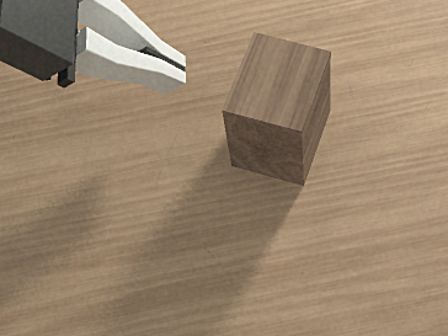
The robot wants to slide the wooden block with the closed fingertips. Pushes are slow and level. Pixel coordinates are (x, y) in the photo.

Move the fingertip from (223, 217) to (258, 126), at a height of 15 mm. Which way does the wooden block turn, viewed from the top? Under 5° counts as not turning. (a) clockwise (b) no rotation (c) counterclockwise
a
